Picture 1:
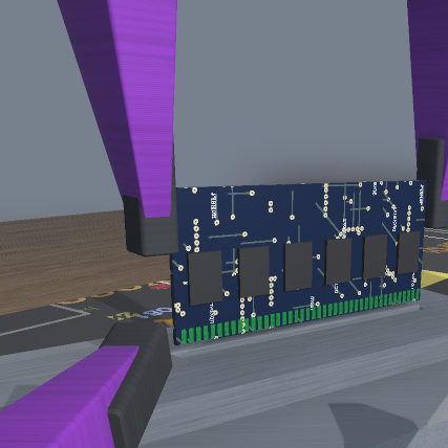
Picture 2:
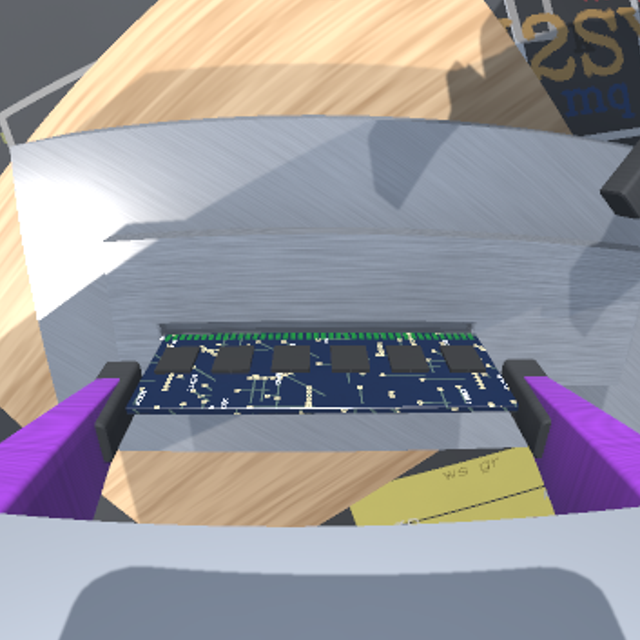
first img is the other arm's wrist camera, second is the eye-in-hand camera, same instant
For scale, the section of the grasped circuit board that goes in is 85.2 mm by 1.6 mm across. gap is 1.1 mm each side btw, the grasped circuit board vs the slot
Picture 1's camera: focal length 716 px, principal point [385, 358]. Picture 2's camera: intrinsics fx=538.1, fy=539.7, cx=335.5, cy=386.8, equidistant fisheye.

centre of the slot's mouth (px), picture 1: [318, 327]
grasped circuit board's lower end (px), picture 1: [313, 319]
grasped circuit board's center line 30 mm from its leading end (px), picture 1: [315, 212]
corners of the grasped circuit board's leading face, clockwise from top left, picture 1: [181, 343], [411, 300], [415, 301], [184, 345]
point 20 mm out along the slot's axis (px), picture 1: [319, 257]
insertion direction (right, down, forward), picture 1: [-0.05, 0.95, 0.32]
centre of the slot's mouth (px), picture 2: [316, 329]
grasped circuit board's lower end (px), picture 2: [321, 335]
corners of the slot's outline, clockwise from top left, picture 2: [159, 325], [473, 324], [471, 336], [160, 338]
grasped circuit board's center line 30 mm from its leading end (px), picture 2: [322, 392]
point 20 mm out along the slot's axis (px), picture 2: [316, 363]
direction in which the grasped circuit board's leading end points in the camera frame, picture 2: [-0.04, -0.50, 0.86]
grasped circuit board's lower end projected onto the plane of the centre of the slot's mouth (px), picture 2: [320, 331]
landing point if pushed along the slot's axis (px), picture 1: [313, 327]
